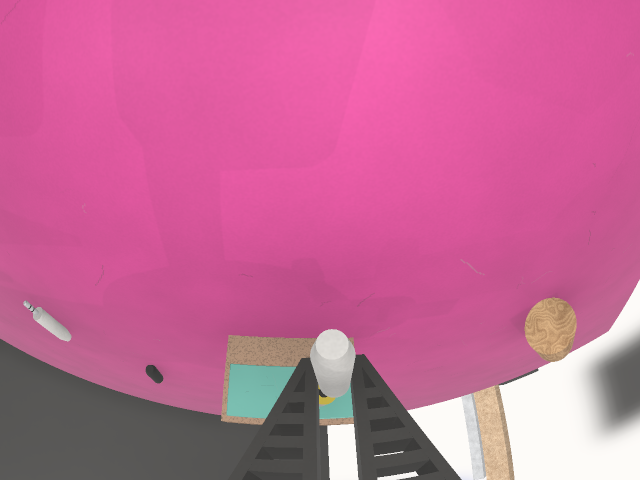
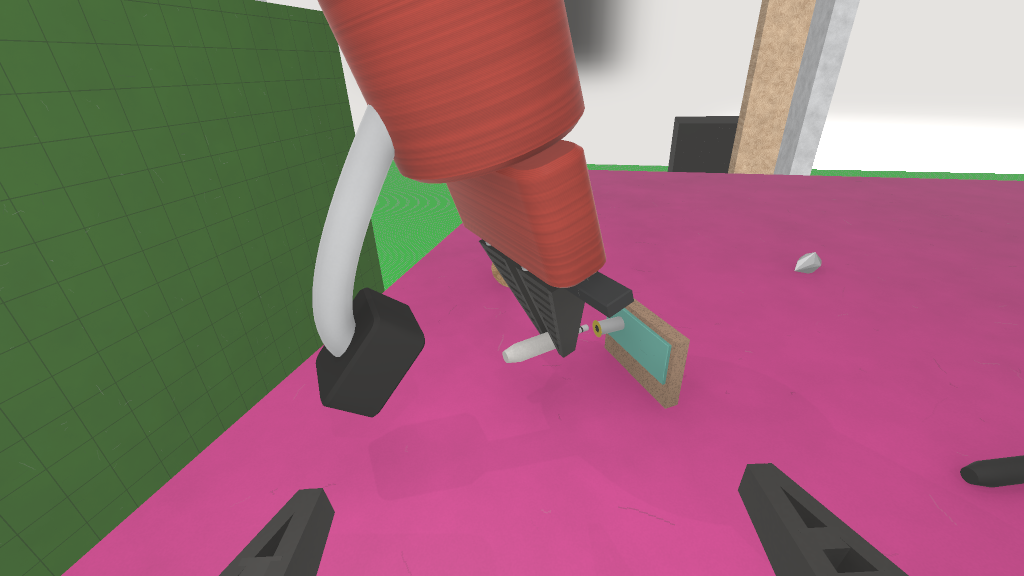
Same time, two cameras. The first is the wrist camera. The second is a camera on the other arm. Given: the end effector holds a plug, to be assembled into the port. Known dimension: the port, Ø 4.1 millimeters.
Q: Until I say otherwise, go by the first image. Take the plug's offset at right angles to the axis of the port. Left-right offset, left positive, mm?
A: -3 mm
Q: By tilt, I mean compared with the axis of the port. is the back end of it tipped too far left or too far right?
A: left
